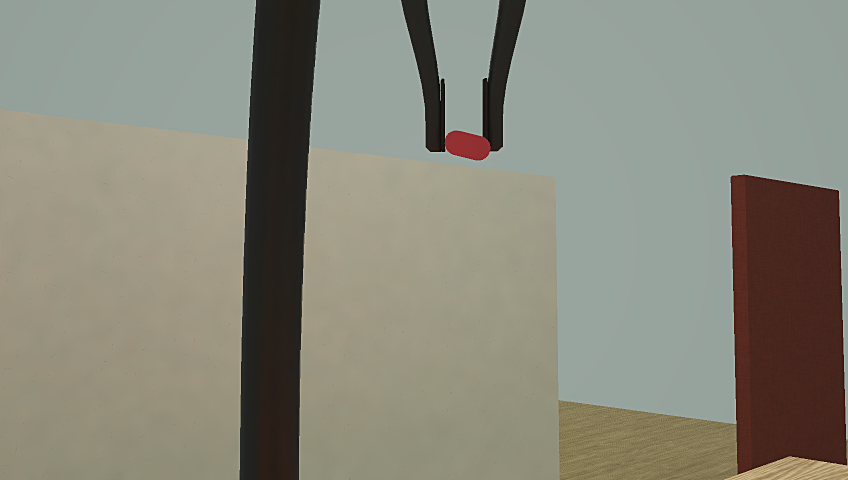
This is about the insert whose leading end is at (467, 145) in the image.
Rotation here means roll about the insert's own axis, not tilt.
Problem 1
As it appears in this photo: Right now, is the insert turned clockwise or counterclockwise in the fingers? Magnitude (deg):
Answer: Clockwise, 14 degrees
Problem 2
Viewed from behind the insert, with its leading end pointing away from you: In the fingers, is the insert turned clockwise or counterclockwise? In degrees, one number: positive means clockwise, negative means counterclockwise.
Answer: -14
